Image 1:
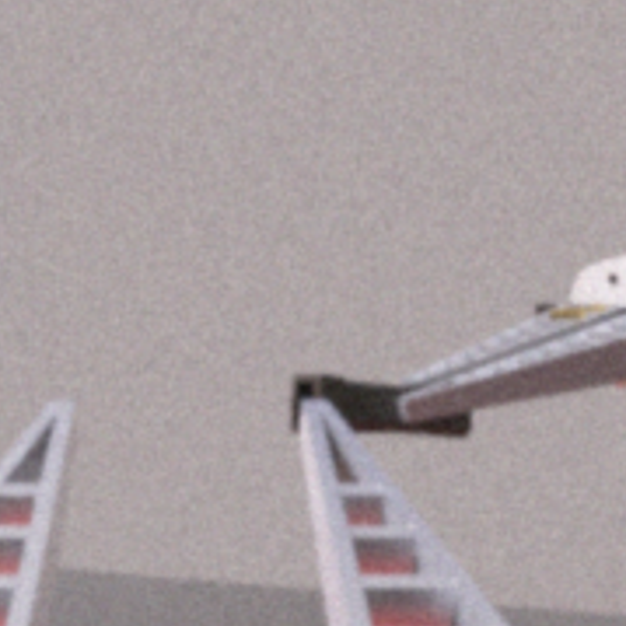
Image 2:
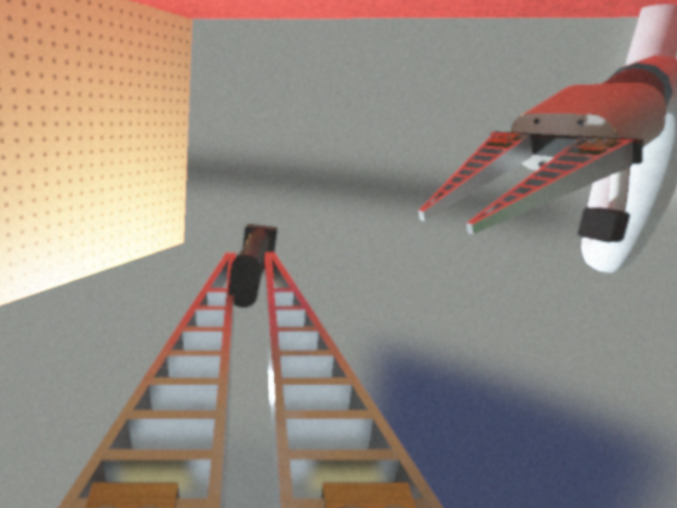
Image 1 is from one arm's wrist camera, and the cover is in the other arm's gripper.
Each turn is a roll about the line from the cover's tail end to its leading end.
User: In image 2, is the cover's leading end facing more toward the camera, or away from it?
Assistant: Away
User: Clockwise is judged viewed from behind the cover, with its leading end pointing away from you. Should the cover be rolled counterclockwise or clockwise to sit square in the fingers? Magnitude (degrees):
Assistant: 7° counterclockwise
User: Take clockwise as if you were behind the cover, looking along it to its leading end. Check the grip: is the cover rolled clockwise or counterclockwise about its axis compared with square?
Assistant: Clockwise
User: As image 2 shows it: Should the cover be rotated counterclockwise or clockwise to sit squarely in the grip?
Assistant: Counterclockwise
